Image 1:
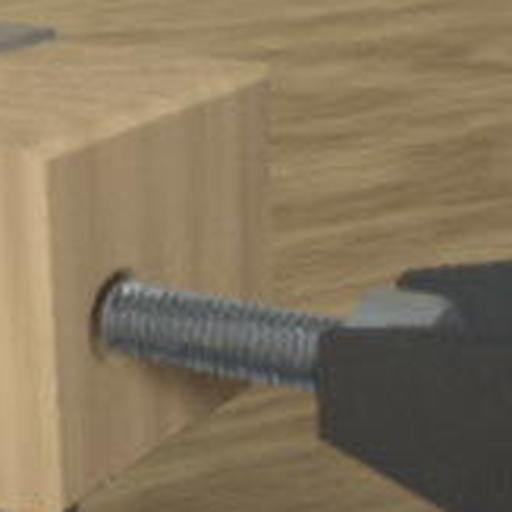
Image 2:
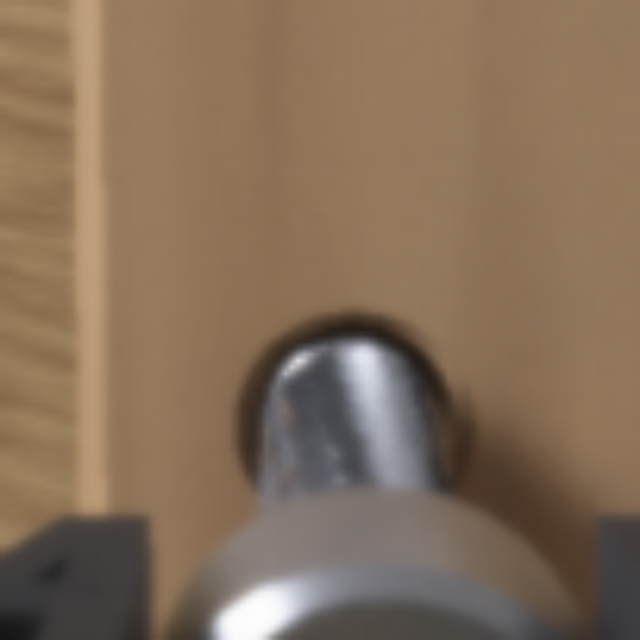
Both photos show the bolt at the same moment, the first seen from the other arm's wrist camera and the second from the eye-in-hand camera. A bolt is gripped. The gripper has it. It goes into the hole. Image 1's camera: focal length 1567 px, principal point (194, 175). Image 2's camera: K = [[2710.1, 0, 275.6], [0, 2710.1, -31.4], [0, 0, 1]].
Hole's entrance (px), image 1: (118, 318)
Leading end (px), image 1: (119, 316)
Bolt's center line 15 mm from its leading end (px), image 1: (217, 334)
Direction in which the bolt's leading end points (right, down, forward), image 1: [-0.86, -0.12, 0.50]
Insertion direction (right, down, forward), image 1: [-0.84, -0.13, 0.53]
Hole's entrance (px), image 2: (354, 428)
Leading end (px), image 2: (350, 422)
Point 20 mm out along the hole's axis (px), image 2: (352, 563)
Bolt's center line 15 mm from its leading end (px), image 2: (358, 519)
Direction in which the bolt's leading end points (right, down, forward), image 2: [0.00, -0.16, 0.99]
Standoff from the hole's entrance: 0.3 mm
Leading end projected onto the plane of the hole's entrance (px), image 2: (350, 420)
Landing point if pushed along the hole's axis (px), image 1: (117, 315)
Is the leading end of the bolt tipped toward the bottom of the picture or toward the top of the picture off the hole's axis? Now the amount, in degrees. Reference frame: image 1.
1 degree down
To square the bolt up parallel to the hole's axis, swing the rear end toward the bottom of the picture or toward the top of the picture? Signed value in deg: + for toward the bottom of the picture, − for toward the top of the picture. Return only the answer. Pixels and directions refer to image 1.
+1
